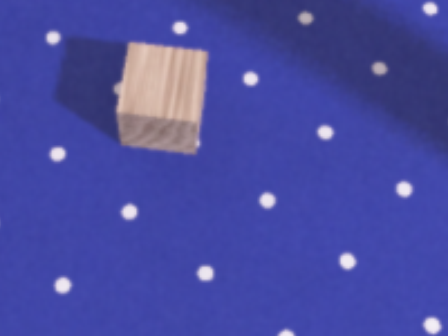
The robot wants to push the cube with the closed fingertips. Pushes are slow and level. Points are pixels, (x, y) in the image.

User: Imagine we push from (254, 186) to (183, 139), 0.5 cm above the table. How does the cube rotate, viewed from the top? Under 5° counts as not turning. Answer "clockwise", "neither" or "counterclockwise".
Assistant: clockwise
